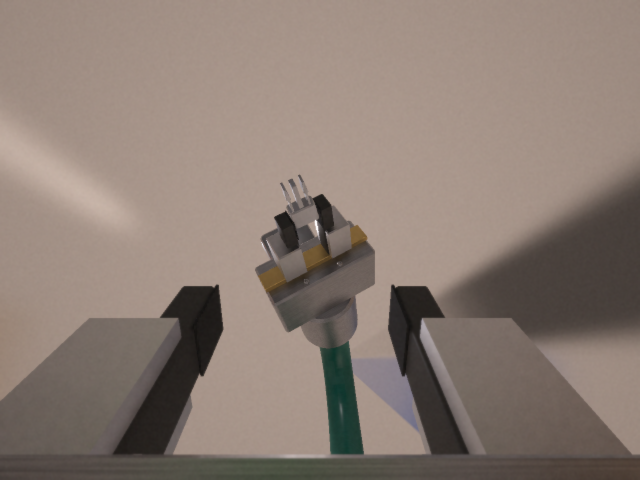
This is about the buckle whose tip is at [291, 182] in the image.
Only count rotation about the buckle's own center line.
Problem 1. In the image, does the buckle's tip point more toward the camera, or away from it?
Toward
